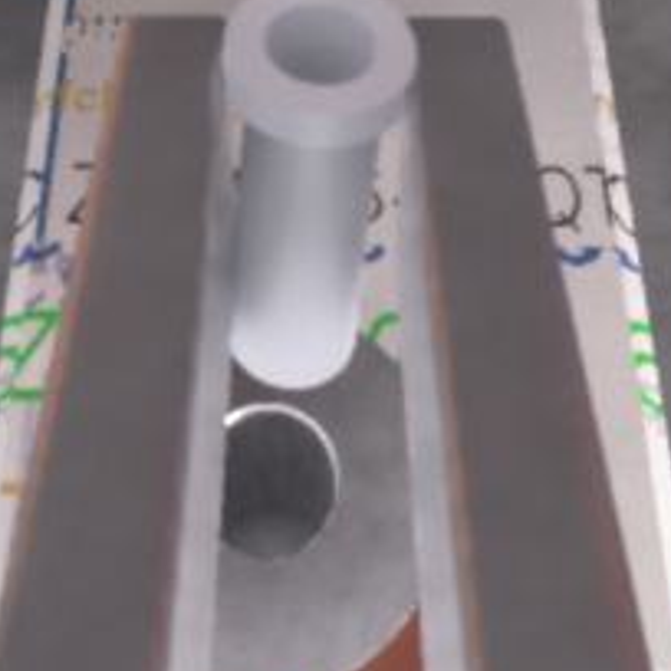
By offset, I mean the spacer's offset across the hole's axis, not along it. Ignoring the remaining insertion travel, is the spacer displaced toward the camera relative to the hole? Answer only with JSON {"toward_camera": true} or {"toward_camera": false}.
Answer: {"toward_camera": true}

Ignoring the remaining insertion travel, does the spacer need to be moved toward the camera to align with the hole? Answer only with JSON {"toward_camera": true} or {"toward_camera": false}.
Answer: {"toward_camera": false}

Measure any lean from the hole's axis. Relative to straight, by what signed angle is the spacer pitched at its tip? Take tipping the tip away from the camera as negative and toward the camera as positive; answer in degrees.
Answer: +15°

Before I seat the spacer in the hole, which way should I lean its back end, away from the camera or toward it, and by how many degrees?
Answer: Toward the camera, by 15 degrees.

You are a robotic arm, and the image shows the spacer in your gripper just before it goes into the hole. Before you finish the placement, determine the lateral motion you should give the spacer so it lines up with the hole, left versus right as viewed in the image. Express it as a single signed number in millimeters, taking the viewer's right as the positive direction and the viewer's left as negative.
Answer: -1.8 mm

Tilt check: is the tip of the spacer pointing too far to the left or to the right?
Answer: left

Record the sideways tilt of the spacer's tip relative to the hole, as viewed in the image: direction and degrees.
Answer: Left, 5°
